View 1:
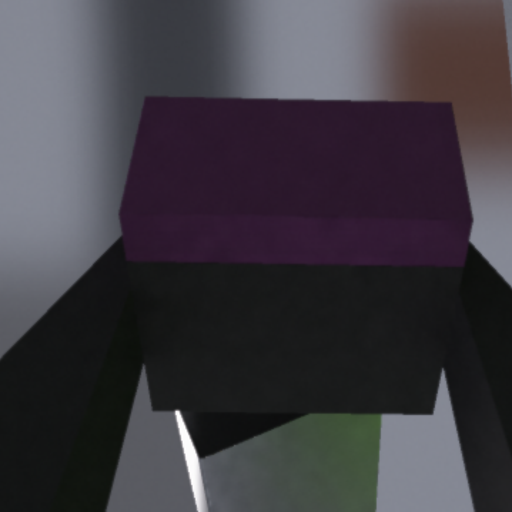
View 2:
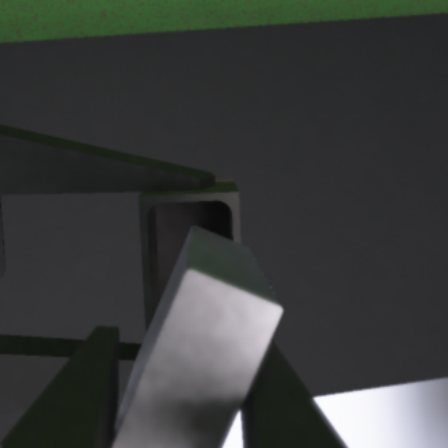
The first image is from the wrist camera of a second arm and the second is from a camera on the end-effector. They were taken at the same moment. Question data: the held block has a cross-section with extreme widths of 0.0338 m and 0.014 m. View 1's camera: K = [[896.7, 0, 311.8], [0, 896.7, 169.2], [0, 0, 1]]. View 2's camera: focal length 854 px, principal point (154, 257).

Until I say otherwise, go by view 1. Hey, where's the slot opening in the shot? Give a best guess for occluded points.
(294, 350)

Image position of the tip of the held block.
(278, 386)

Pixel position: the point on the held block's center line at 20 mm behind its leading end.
(283, 448)

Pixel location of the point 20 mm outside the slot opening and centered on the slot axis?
(292, 418)

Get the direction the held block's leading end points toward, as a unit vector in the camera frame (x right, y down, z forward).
[-0.02, -0.73, -0.68]

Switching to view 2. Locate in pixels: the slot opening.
(192, 286)

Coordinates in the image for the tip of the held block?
(192, 306)

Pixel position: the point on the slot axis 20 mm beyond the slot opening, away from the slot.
(191, 304)

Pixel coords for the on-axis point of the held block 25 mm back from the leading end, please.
(191, 328)

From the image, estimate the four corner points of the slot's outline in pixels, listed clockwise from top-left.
(146, 203), (231, 199), (238, 366), (154, 369)

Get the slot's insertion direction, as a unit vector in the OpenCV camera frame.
[0.06, -0.16, 0.99]

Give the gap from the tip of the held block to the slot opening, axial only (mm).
10.2

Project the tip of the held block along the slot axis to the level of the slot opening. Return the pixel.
(192, 296)

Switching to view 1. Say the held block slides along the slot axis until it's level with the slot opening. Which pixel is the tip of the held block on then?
(278, 350)

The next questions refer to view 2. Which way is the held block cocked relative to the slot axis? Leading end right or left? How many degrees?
0°

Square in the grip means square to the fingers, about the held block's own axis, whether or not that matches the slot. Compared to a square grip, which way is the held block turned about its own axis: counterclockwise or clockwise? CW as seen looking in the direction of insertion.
clockwise

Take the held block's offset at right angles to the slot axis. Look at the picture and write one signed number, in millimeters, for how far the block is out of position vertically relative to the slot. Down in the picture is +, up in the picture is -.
+2.6 mm

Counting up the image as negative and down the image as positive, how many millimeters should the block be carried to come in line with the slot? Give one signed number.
-2.6 mm

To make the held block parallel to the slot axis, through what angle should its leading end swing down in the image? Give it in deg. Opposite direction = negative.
-3

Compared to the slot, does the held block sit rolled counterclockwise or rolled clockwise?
clockwise

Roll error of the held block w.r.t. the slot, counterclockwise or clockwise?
clockwise

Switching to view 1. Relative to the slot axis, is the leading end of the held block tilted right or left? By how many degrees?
3° left

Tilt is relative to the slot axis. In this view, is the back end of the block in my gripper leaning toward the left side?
No
